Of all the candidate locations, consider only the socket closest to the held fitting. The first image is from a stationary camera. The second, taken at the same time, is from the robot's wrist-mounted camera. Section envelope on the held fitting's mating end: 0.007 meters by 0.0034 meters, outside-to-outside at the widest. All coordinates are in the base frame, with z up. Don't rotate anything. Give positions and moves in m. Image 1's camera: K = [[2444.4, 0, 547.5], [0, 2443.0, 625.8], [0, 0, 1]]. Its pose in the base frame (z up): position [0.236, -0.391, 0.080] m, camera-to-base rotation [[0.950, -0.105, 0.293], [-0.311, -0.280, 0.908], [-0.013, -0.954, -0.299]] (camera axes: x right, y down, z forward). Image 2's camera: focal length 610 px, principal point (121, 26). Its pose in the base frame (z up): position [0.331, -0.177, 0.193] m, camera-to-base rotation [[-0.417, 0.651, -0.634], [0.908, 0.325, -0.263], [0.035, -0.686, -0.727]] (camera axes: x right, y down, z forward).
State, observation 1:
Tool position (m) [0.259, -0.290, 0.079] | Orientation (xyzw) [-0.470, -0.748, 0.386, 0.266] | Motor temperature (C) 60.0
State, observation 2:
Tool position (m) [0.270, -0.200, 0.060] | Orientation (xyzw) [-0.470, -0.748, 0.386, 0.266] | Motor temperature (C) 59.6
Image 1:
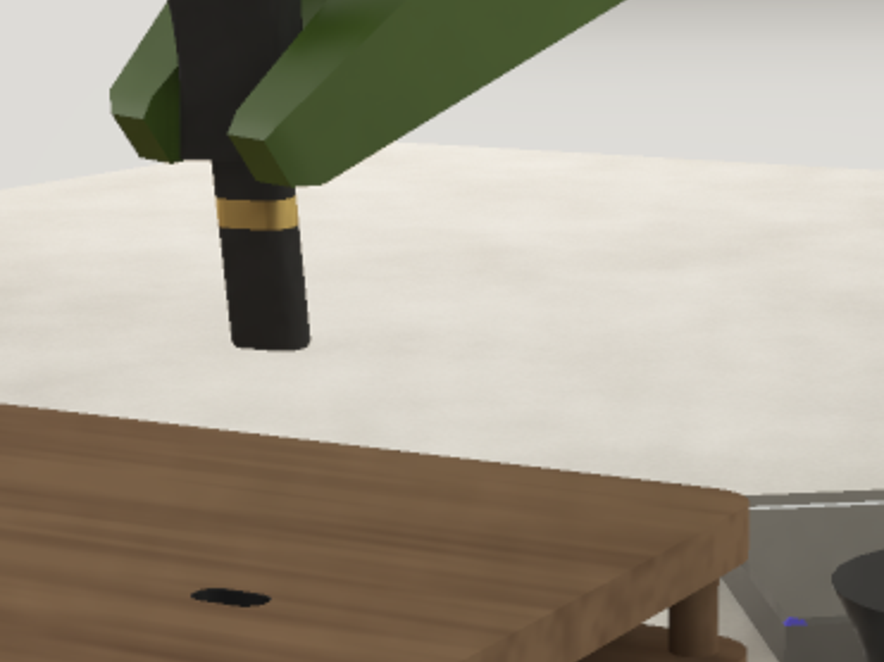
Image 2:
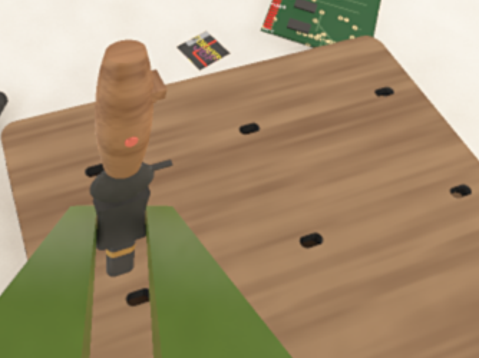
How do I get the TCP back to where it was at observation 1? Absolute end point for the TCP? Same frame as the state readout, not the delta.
[0.259, -0.290, 0.079]
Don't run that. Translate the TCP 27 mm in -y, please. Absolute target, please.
[0.270, -0.227, 0.060]
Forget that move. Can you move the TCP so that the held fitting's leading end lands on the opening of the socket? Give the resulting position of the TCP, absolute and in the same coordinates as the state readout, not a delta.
[0.266, -0.195, 0.038]
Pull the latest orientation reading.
[-0.470, -0.748, 0.386, 0.266]
